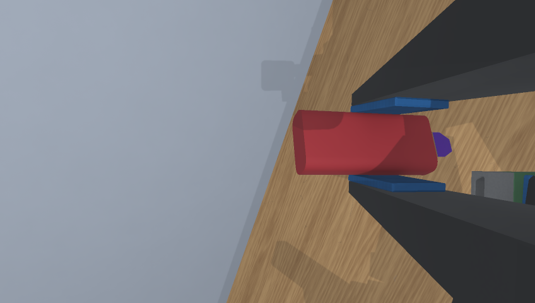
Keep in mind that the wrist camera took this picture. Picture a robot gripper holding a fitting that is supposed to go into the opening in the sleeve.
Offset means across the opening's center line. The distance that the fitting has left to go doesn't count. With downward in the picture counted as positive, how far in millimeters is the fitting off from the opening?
-16 mm
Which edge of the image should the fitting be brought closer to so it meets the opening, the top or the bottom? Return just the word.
bottom
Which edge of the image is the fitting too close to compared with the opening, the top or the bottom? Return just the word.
top
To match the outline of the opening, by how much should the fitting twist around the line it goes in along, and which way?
Clockwise, 20°.
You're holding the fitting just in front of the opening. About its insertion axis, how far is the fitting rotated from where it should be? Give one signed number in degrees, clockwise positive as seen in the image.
-20°
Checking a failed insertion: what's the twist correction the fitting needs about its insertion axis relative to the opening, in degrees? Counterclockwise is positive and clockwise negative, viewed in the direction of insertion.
-20°
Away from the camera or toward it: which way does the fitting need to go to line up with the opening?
away
